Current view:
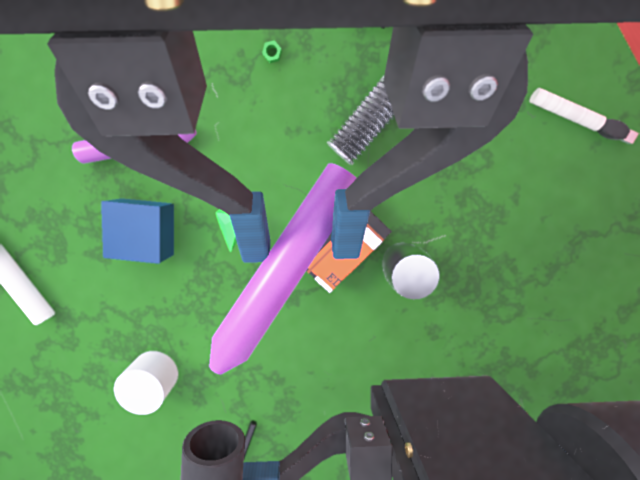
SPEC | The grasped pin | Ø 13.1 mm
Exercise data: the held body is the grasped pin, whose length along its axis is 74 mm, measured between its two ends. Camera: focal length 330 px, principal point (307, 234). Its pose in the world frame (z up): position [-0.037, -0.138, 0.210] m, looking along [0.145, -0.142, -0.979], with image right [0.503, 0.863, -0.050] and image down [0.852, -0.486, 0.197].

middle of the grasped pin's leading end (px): (216, 369)
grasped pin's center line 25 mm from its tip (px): (260, 302)
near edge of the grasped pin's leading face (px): (216, 373)
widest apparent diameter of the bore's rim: 50 px
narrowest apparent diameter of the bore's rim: 36 px
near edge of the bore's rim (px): (213, 460)
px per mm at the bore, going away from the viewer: 2.4
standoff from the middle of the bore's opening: 24.4 mm
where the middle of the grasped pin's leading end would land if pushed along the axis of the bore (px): (212, 438)
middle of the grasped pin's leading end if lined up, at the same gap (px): (219, 371)

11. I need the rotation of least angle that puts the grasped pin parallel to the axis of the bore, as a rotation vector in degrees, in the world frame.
[6, 10, 27]

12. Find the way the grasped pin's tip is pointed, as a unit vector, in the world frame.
[0.43, -0.87, 0.23]

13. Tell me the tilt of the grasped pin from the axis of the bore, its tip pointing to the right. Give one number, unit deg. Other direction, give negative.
-30

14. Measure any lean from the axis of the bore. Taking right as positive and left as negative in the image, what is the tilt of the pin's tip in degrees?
-30°

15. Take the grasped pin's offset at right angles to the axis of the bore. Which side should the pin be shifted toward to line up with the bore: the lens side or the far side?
the lens side

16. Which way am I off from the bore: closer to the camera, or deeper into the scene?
Deeper into the scene.

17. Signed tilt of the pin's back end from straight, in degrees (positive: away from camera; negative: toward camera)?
+4°

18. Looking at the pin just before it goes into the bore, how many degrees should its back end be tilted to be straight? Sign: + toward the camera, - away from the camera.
+4°
